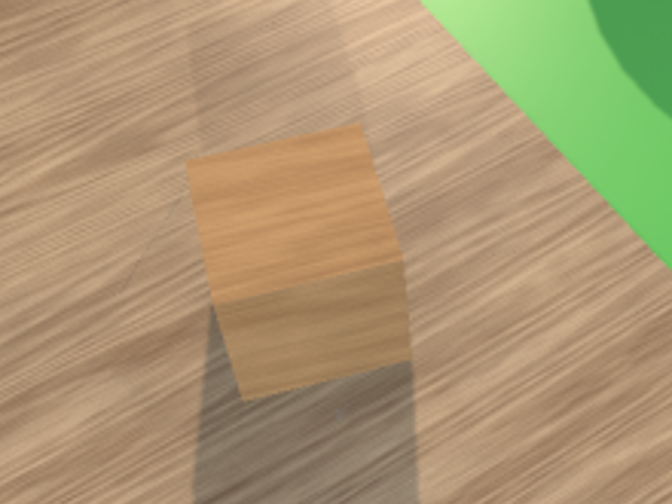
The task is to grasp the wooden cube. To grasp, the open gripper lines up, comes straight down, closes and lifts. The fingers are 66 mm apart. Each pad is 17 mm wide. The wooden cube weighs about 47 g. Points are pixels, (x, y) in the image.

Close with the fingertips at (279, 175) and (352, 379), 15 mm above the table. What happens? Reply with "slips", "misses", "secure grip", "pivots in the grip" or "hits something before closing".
secure grip
